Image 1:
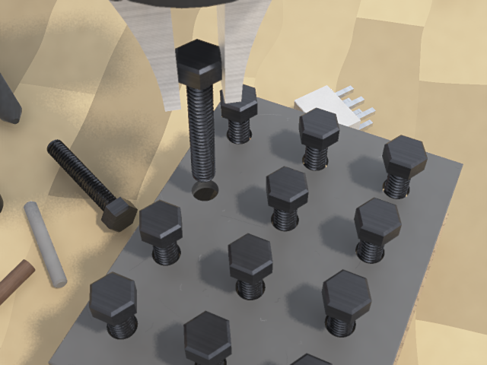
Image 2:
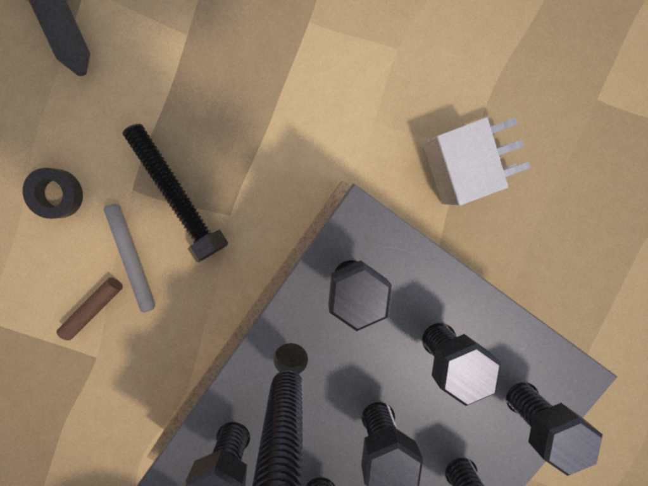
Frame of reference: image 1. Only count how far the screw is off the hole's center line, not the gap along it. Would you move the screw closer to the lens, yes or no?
No

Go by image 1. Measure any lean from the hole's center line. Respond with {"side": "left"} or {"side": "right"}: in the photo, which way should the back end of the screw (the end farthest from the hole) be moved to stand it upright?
{"side": "left"}
